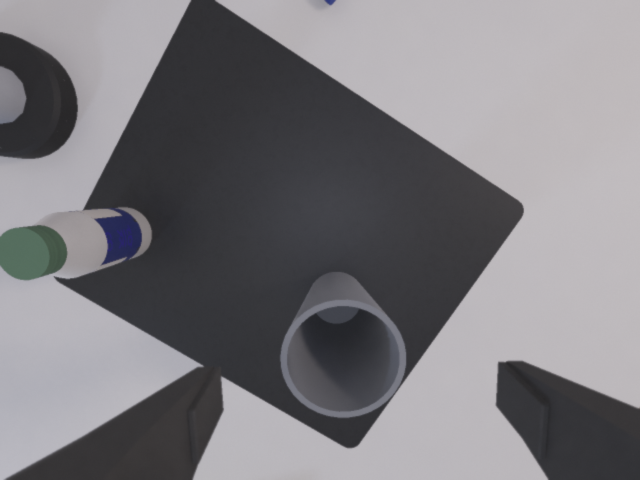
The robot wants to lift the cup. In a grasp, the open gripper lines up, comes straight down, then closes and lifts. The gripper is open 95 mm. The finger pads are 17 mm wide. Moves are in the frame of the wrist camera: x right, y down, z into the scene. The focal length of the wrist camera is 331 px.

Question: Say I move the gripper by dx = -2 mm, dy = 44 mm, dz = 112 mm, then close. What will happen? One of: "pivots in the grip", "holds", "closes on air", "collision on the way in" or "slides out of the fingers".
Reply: slides out of the fingers

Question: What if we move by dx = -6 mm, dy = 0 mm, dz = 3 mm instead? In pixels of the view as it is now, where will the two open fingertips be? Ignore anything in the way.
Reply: [208, 385] and [475, 380]

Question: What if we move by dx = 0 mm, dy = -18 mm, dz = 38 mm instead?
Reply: [246, 313] and [452, 309]
